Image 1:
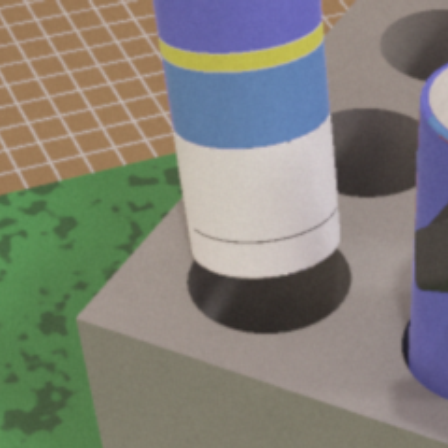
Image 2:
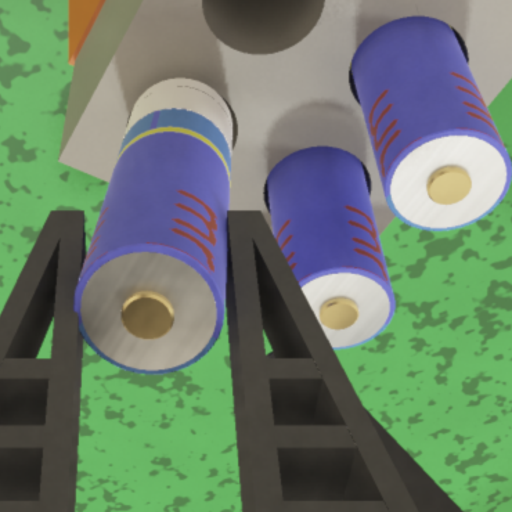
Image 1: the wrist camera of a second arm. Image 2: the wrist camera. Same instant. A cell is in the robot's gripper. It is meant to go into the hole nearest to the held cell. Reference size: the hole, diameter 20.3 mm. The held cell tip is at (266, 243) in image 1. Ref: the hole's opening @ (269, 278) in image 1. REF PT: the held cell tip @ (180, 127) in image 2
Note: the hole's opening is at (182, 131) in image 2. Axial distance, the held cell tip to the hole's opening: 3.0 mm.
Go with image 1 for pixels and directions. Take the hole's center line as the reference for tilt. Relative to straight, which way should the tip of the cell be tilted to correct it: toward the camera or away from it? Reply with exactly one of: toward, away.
away
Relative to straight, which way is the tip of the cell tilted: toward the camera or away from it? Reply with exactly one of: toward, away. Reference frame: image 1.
toward
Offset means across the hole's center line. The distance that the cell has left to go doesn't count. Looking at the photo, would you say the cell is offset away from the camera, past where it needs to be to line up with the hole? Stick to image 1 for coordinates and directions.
Yes
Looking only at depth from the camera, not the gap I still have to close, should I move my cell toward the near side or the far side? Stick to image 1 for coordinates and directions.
Toward the near side.
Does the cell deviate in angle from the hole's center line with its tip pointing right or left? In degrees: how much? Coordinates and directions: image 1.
3 degrees right
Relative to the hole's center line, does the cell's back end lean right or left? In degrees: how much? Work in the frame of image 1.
3 degrees left
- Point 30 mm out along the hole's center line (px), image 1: (256, 61)
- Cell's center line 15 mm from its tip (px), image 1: (252, 127)
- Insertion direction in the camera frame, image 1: [-0.01, 0.64, 0.77]
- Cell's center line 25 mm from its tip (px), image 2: (171, 182)
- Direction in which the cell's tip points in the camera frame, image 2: [0.10, -0.46, 0.88]
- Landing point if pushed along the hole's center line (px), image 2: (180, 118)
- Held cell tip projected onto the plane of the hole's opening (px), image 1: (267, 263)
